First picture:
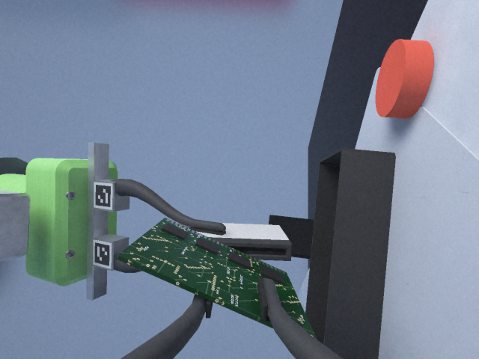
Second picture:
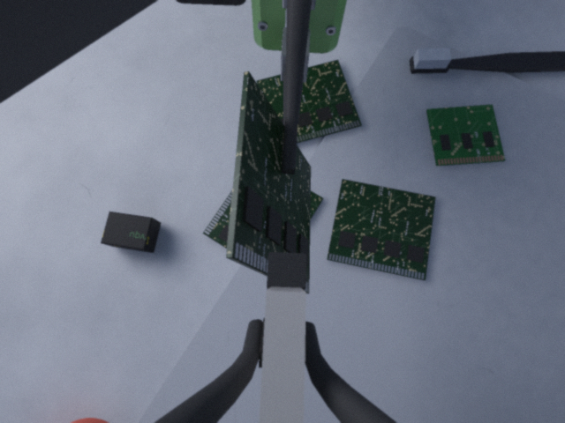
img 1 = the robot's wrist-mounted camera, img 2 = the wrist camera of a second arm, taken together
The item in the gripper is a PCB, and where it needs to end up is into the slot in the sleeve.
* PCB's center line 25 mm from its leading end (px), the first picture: [223, 265]
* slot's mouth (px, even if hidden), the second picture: [283, 279]
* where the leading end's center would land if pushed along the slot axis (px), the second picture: [277, 280]
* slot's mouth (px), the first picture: [218, 250]
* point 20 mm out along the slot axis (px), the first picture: [215, 265]

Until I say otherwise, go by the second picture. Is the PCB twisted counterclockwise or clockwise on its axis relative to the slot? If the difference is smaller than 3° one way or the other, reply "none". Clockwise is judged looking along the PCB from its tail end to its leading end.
clockwise

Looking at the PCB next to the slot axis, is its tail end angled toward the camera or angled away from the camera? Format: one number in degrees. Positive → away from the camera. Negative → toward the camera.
0

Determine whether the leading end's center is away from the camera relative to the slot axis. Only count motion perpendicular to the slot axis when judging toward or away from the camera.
yes

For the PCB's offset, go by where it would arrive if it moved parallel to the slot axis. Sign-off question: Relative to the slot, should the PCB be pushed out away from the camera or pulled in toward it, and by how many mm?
In toward the camera, 3.1 mm
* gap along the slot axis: 0.2 mm

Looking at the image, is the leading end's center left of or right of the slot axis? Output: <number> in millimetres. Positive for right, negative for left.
-1.8
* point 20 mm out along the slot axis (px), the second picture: [286, 215]

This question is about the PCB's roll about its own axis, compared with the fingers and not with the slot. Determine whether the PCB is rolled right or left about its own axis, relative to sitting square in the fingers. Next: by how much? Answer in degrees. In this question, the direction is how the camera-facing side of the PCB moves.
22° left
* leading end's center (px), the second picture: [277, 280]
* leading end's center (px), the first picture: [225, 246]
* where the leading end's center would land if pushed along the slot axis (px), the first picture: [225, 246]
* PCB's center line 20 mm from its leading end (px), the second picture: [280, 217]
